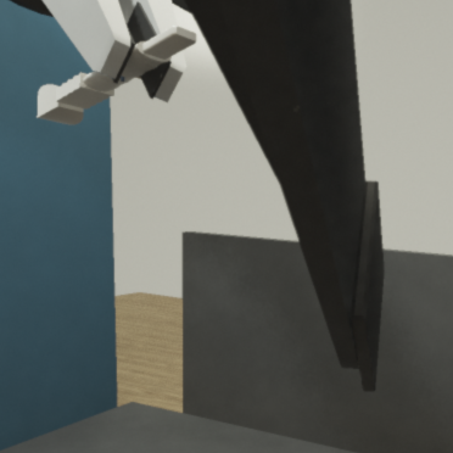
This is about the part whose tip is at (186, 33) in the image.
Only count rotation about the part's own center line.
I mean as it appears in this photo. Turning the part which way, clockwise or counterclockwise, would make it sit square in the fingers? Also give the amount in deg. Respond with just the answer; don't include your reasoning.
clockwise, 8.2°
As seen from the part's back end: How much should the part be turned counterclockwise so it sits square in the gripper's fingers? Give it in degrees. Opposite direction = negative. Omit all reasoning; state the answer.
8.2
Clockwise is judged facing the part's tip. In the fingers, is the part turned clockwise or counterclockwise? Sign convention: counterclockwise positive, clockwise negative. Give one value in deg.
8.2
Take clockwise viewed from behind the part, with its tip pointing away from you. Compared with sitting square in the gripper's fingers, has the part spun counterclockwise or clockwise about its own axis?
clockwise
